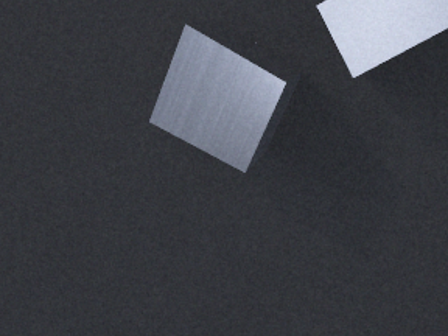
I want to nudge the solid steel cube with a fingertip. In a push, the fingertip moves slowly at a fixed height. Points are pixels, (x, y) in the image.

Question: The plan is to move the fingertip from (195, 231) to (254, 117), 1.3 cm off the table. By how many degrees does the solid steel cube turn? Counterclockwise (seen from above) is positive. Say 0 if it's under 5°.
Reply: 32
